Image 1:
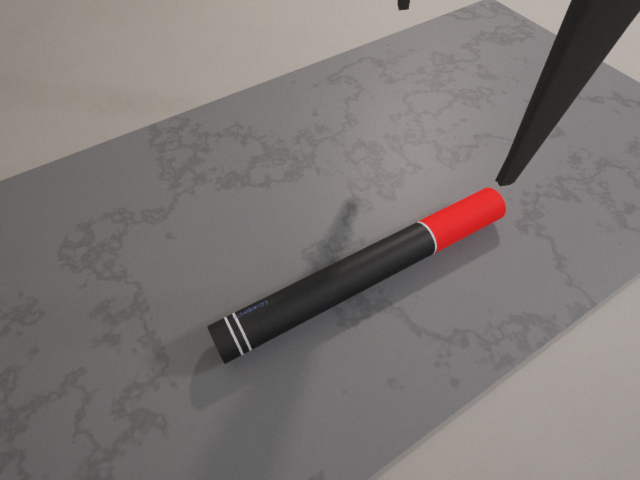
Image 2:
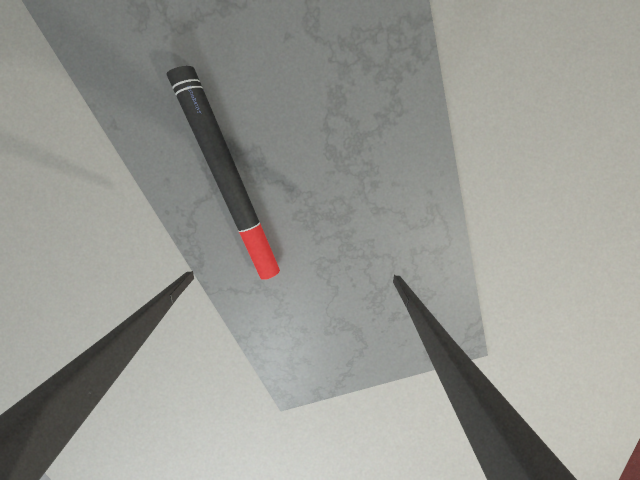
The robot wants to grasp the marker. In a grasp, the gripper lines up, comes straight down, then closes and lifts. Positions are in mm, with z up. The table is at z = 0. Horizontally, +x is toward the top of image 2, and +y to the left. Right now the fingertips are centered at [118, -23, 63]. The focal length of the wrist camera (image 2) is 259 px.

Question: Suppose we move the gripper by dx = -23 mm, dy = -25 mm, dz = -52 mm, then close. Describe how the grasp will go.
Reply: A finger hits the marker on the way in.

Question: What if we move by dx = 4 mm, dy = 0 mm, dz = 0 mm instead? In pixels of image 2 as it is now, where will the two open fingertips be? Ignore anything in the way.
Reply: [192, 267] and [394, 271]

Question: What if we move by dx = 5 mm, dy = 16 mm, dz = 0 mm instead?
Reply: [160, 266] and [363, 270]
